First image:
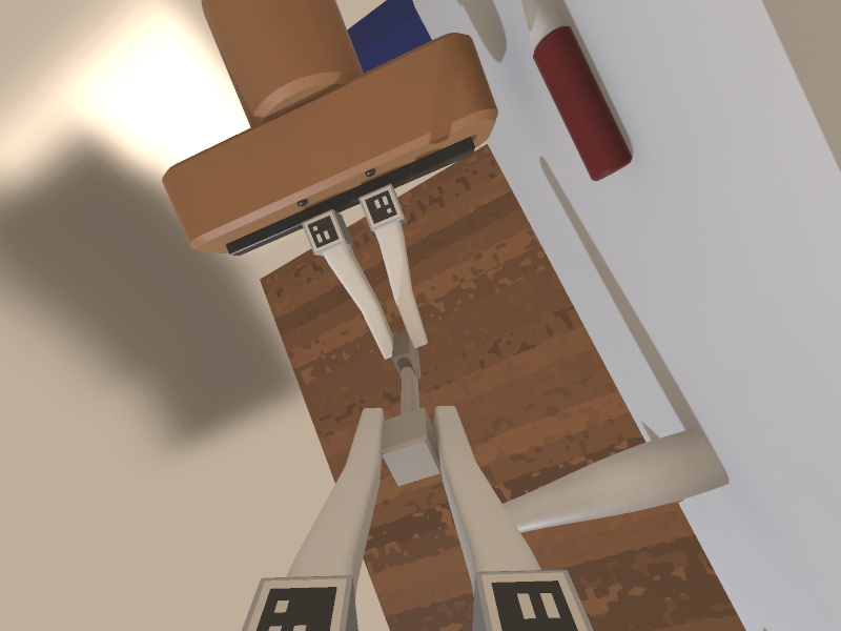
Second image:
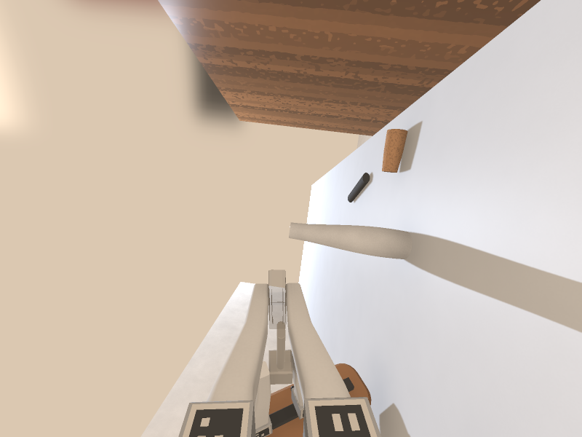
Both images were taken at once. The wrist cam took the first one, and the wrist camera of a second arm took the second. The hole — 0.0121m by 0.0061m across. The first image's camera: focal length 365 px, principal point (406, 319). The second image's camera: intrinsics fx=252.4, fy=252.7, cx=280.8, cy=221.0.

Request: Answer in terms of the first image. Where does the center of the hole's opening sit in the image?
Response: (406, 368)
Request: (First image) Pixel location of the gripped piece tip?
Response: (409, 376)
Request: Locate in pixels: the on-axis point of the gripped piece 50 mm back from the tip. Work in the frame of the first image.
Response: (412, 461)
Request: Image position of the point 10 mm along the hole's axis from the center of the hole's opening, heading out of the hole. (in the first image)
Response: (406, 379)
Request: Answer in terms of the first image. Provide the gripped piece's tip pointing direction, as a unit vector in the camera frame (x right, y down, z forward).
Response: [0.00, -0.37, 0.93]
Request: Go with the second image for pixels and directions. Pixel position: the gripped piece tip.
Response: (281, 329)
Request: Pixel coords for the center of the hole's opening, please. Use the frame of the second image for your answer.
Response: (277, 317)
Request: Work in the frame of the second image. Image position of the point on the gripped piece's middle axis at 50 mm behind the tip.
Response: (280, 371)
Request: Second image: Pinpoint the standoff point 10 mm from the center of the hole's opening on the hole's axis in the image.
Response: (277, 328)
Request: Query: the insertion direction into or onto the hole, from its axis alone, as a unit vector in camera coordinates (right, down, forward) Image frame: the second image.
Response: [0.00, -0.83, -0.55]
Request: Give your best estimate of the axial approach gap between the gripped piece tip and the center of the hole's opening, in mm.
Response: 10.3 mm
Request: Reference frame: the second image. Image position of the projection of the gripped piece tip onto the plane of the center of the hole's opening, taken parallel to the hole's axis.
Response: (281, 318)
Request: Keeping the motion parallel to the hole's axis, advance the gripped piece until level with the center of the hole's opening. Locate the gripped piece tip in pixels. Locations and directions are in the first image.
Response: (409, 365)
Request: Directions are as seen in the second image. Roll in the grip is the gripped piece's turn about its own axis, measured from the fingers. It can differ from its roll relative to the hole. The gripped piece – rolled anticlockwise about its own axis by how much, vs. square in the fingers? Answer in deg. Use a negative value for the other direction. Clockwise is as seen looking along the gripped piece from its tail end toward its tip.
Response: 20
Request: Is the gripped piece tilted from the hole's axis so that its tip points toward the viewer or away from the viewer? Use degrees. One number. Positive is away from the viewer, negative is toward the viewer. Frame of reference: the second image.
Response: -1
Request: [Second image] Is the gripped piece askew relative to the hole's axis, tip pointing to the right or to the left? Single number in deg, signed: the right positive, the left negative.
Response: 1
